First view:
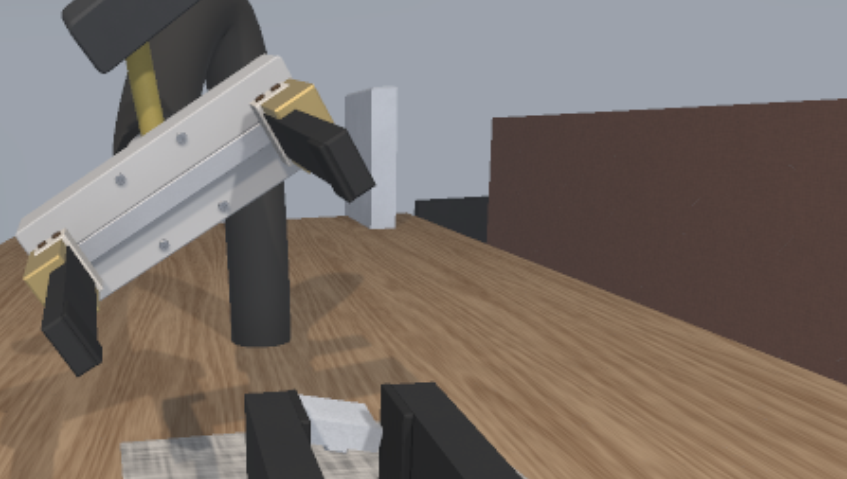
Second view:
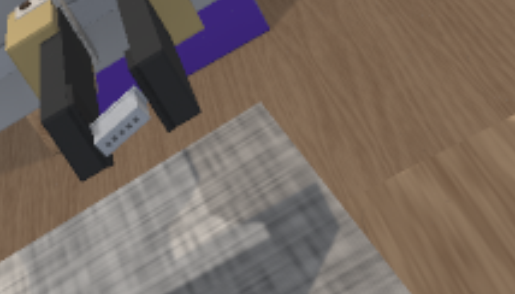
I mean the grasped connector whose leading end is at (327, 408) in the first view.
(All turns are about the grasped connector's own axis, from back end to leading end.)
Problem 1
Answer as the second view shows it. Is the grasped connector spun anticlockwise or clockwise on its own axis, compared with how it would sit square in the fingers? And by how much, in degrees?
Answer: Anticlockwise, 12°

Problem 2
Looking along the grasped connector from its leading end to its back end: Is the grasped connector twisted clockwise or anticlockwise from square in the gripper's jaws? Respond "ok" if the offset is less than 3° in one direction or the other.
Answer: Anticlockwise

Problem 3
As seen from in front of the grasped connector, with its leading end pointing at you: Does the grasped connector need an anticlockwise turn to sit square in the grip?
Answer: No

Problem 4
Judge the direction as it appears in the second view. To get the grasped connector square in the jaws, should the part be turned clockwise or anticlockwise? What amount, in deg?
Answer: Clockwise, 12°
